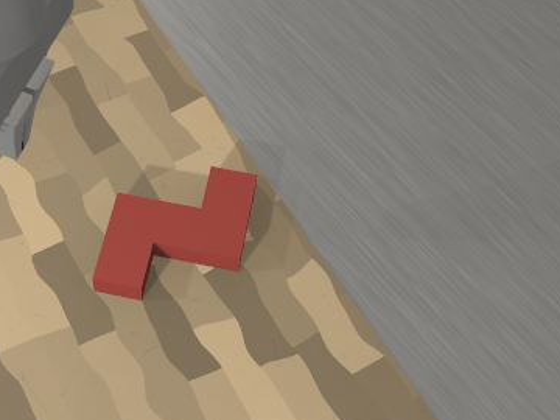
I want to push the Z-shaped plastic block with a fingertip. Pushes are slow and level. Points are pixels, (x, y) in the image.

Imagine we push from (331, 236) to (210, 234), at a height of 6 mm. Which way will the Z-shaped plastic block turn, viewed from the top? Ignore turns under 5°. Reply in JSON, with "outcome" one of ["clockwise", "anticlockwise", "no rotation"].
{"outcome": "no rotation"}
